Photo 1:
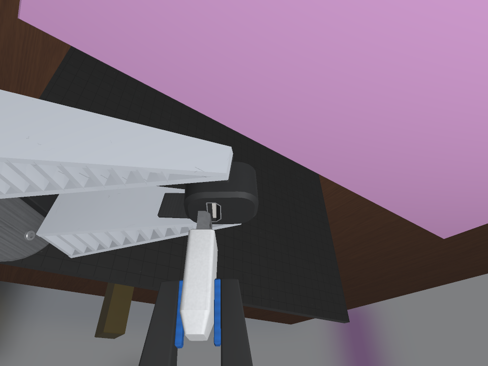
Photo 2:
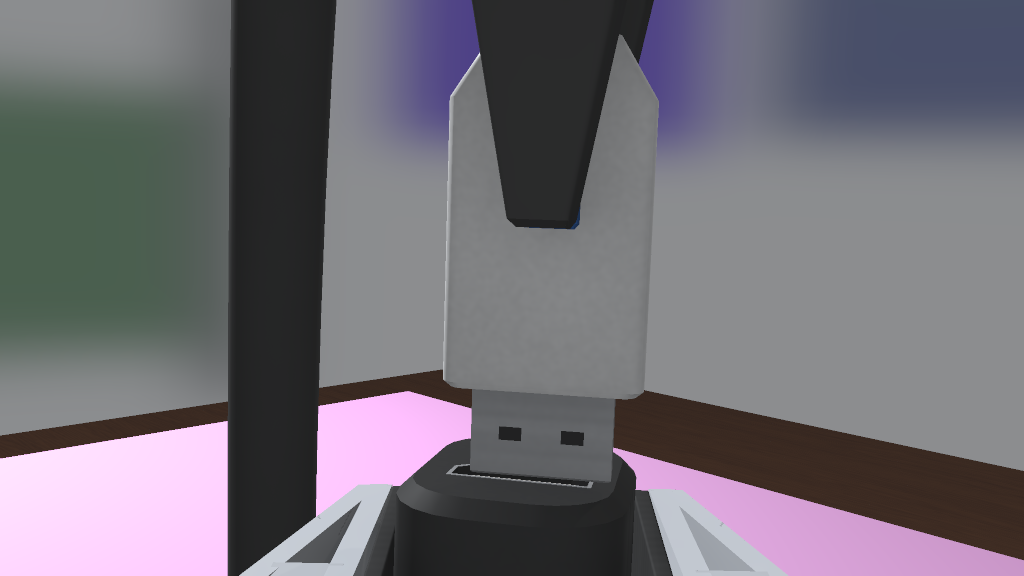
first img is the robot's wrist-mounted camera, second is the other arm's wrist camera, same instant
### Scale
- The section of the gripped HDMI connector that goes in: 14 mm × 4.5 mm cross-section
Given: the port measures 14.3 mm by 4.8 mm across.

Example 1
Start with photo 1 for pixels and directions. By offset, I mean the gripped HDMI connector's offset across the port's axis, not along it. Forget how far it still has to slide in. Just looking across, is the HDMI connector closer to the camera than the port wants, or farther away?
farther away
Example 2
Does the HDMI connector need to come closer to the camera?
Yes.
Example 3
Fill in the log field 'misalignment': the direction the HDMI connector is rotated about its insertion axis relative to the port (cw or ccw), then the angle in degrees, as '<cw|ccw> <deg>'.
ccw 2
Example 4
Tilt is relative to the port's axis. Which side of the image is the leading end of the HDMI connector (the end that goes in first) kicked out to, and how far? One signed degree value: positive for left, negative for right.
-3°
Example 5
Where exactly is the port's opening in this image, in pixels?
(214, 212)
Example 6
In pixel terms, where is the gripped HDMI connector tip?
(205, 219)
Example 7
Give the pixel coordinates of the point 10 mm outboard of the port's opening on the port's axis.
(213, 235)
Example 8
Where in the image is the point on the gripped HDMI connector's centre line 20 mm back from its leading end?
(201, 267)
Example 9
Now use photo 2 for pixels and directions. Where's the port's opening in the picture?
(522, 474)
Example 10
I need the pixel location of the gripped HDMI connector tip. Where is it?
(542, 471)
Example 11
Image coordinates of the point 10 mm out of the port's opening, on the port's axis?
(526, 380)
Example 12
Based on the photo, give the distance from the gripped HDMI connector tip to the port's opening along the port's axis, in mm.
1.4
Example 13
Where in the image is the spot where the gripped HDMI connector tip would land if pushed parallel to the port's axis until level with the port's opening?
(541, 485)
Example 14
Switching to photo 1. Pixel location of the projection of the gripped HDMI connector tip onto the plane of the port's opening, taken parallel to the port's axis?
(205, 216)
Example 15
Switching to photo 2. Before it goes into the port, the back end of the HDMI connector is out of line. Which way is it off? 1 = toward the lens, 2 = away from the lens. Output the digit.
1
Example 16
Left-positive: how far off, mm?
-2.0 mm
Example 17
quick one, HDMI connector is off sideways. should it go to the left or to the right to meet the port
to the left
